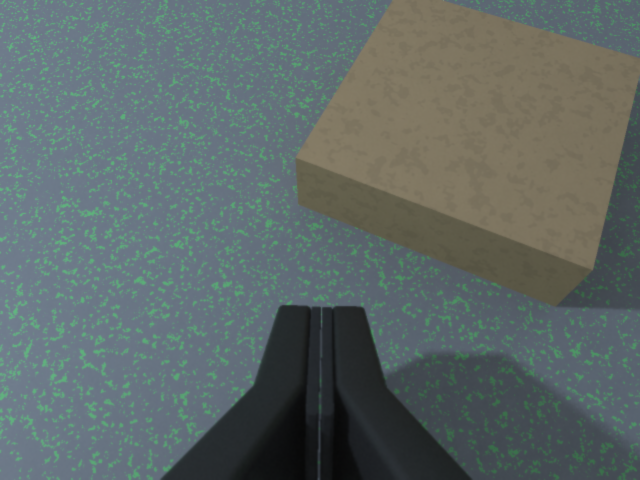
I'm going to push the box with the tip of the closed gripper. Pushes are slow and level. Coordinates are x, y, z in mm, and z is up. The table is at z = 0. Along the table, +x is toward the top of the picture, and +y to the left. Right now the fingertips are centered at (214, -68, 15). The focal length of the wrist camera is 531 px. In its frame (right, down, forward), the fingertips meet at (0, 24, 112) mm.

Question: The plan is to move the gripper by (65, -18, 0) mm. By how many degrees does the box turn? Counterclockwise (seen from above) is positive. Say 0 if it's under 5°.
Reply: -22

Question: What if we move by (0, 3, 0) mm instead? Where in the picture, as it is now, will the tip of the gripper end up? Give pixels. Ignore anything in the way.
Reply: (306, 353)

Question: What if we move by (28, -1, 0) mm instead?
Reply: (325, 238)
